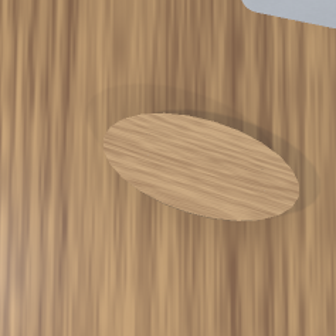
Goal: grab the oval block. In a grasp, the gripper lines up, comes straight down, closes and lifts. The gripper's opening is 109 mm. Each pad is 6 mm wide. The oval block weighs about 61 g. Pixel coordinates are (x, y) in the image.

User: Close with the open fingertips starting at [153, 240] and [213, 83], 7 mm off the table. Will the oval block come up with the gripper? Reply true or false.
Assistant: true
